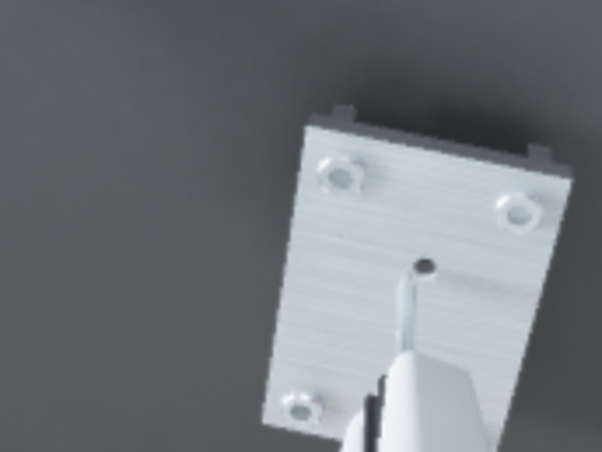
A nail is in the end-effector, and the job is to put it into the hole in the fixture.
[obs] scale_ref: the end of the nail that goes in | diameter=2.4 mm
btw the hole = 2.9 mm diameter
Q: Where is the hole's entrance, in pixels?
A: (425, 268)
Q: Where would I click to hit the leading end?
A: (407, 269)
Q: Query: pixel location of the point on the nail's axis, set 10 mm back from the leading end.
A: (406, 323)
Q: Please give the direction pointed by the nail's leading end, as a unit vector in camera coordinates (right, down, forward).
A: [0.03, -0.53, 0.85]
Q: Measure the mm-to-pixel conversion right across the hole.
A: 7.5
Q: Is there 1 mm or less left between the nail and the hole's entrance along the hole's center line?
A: Yes
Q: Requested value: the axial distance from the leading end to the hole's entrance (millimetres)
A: 0.2
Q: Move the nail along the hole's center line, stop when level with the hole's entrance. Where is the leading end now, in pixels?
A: (407, 269)
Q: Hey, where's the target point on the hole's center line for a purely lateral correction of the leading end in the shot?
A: (425, 269)
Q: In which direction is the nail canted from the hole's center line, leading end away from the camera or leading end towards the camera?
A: Towards
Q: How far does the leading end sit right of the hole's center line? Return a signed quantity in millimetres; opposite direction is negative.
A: -2.3
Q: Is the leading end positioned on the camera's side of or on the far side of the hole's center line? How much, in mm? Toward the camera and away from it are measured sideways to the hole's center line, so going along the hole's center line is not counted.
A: 0.6 mm to the far side
